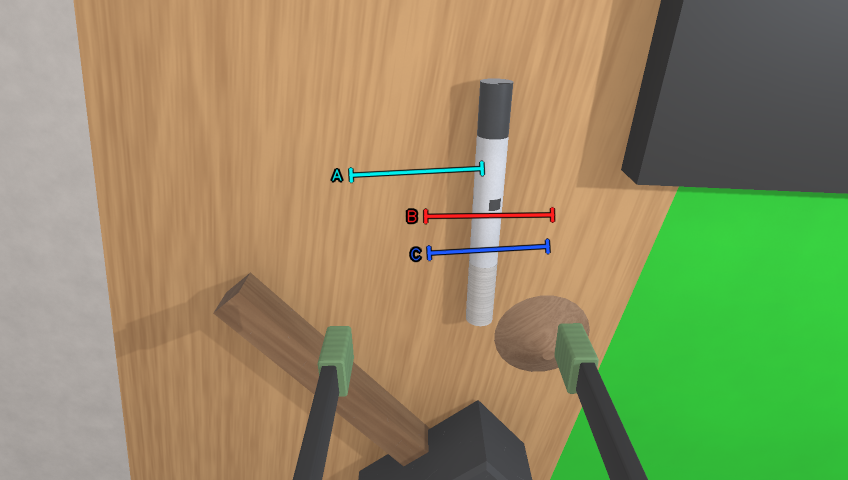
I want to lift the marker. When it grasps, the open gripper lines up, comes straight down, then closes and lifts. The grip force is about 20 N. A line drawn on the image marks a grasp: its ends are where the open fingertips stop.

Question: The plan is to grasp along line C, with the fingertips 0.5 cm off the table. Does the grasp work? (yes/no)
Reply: yes
